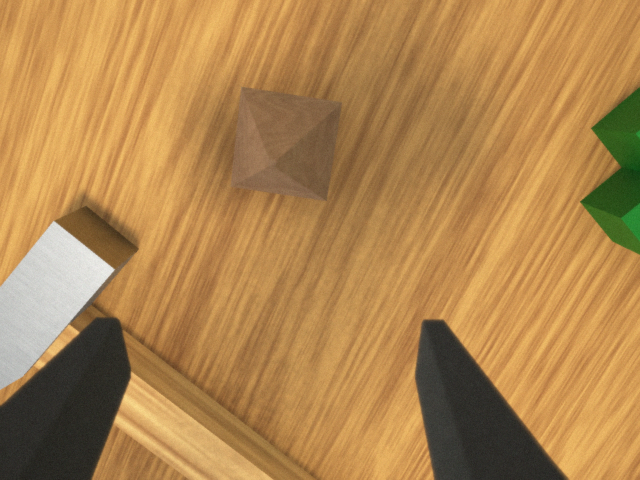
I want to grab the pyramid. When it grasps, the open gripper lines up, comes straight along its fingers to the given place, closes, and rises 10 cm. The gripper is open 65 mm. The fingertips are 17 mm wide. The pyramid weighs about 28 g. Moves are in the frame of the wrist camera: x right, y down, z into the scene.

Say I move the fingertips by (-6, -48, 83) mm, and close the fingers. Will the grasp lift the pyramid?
Yes.

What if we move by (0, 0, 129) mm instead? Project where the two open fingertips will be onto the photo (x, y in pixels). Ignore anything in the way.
(227, 289) and (366, 291)

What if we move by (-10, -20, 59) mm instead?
(162, 250) and (356, 252)

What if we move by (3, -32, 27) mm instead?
(172, 207) and (409, 209)
